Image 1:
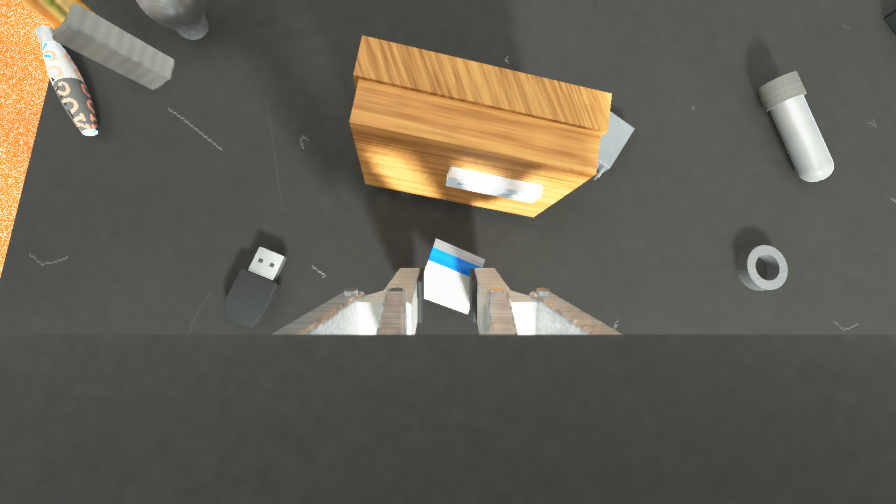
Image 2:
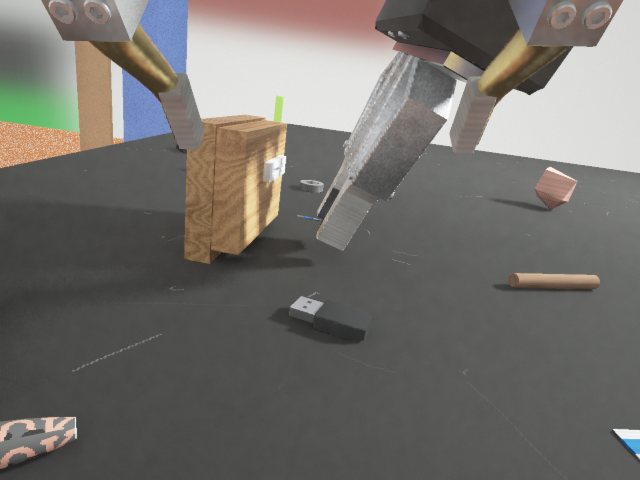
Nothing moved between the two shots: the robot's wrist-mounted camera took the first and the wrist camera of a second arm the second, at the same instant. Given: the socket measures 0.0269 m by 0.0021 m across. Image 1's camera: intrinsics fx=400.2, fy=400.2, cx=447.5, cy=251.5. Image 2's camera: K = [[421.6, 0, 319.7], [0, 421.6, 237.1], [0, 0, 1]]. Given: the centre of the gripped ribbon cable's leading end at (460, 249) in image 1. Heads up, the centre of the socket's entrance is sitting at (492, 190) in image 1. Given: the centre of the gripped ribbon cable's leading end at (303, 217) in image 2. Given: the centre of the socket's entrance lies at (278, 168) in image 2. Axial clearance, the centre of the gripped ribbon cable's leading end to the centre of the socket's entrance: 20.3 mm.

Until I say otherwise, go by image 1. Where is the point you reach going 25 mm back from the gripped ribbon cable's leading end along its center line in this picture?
(443, 303)
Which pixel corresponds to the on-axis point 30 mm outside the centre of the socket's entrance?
(480, 266)
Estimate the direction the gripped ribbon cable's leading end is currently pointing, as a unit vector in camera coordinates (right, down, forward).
[0.31, -0.93, 0.20]
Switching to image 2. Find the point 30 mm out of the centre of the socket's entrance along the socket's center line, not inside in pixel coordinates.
(326, 176)
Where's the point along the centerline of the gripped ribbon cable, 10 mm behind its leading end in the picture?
(319, 220)
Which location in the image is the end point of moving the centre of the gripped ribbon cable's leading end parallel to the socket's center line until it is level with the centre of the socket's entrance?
(272, 211)
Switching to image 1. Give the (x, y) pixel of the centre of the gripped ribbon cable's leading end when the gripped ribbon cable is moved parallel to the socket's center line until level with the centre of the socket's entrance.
(468, 205)
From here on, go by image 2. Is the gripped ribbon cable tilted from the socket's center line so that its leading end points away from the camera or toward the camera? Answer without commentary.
away
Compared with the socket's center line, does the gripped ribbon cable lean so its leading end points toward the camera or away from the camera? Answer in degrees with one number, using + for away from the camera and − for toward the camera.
+8.8
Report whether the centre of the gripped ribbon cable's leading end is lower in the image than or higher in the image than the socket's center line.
lower
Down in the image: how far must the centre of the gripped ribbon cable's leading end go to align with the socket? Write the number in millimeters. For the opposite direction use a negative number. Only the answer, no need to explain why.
-27
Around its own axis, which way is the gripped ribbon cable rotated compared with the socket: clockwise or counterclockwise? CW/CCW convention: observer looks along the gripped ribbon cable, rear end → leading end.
clockwise
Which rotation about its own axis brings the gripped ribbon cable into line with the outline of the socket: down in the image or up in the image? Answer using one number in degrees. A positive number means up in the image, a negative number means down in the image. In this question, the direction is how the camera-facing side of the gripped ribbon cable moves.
-18.1
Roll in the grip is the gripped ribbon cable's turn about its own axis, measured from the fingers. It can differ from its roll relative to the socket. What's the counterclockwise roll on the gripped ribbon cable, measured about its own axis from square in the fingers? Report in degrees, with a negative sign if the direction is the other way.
-25.9
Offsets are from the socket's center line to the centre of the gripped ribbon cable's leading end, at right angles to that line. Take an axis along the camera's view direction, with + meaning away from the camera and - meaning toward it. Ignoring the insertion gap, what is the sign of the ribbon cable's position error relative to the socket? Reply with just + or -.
+
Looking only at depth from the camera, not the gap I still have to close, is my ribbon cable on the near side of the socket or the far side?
It's on the far side.
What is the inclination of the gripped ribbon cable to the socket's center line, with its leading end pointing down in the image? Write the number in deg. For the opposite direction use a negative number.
-0.8
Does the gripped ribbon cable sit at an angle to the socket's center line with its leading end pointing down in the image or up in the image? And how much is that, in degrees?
up, 0.8°
